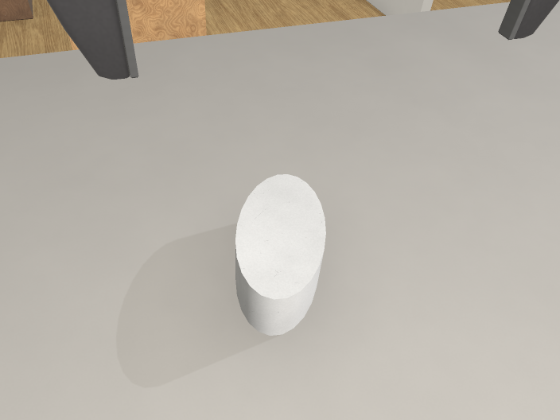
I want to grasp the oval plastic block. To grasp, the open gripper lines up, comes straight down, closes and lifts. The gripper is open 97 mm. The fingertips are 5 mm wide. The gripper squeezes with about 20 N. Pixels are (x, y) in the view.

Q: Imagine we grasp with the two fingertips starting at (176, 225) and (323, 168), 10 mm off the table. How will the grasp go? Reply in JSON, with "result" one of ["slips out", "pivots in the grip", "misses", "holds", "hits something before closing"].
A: {"result": "misses"}
